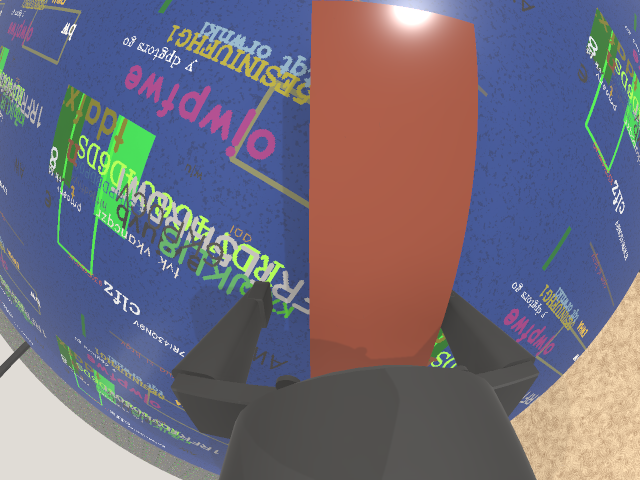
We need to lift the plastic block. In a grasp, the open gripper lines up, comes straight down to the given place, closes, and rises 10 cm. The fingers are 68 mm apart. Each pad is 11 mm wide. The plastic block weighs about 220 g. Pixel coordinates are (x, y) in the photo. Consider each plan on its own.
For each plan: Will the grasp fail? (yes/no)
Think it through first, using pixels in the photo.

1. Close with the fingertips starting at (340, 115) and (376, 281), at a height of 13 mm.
Way in: a finger hits the plastic block at (372, 332).
Answer: yes

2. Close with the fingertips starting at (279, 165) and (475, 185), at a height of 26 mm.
Way in: clear.
The fingers overlap it by 12 mm from their tips.
Width at the pads: 48 mm
Once gripped, the pads press on it head-on.
Weight: about 220 g
Center of mass: (381, 211), 15 mm horizontally from the middle of where it's gripped
The pads can hold that.
Answer: no

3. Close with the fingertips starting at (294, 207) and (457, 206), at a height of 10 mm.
Way in: clear.
The fingers overlap it by 28 mm from their tips.
Width at the pads: 48 mm
Once gripped, the pads press on it head-on.
Weight: about 220 g
Center of mass: (381, 211), 0 mm horizontally from the middle of where it's gripped
The pads can hold that.
Answer: no

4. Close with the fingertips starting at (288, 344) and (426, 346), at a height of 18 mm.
Way in: clear.
The fingers overlap it by 19 mm from their tips.
Width at the pads: 48 mm
Once gripped, the pads press on it head-on.
Weight: about 220 g
Center of mass: (381, 211), 66 mm horizontally from the middle of where it's gripped
The pads can hold that.
Answer: no

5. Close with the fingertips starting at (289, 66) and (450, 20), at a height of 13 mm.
Way in: clear.
The fingers overlap it by 24 mm from their tips.
They meet a corner or a slope.
That's too steep for friction to hold.
Answer: yes
